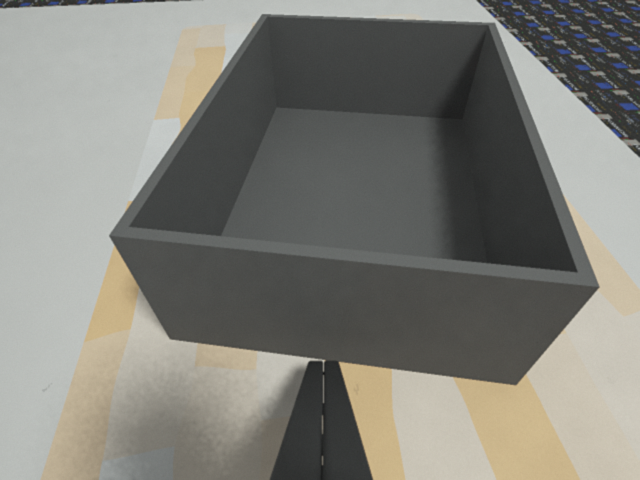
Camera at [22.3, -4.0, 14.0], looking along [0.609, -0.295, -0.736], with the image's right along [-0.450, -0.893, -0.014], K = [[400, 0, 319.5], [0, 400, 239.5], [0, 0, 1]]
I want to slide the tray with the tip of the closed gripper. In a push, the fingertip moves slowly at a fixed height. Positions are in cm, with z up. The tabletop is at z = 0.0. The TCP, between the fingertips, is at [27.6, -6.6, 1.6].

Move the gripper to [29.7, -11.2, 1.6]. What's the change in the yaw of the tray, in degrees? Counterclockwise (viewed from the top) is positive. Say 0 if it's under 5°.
12

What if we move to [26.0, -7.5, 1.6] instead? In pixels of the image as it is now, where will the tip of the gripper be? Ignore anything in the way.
[373, 395]

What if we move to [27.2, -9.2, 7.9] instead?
[432, 203]

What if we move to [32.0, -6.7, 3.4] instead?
[270, 238]
